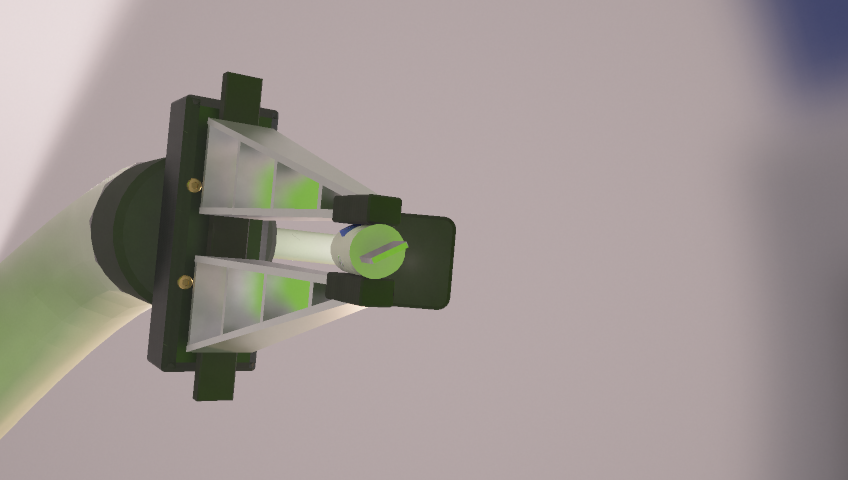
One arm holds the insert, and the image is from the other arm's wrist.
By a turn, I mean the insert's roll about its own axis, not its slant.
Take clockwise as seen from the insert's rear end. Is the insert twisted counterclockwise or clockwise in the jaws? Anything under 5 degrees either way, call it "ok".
clockwise
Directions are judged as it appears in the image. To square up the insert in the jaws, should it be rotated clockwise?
yes
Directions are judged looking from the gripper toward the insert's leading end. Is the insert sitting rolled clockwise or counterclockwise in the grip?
clockwise
